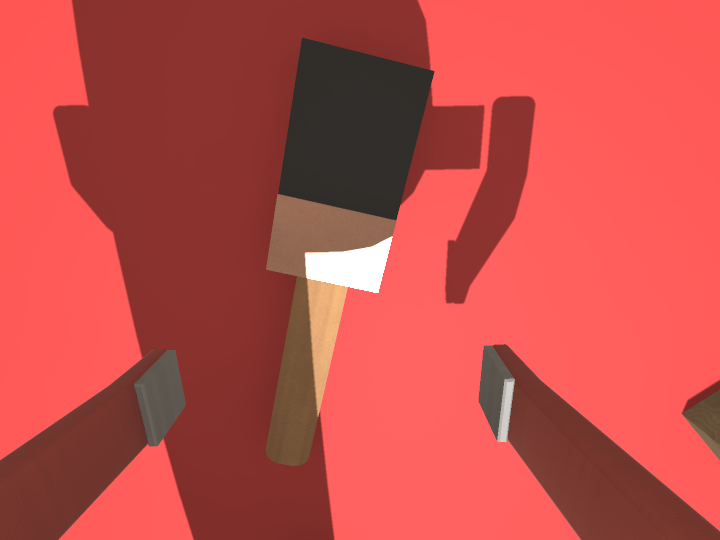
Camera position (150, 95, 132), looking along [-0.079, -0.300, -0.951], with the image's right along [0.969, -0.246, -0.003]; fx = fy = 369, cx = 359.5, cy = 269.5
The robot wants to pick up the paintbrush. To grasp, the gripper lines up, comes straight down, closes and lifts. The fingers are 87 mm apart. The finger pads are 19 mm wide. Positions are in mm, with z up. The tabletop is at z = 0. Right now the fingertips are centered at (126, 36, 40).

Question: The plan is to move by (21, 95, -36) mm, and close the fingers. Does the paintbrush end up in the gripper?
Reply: No

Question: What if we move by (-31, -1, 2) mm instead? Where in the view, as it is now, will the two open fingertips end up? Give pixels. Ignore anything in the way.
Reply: (80, 407) and (377, 403)

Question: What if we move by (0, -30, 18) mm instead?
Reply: (193, 511) and (518, 508)

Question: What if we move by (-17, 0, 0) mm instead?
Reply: (127, 389) and (421, 385)
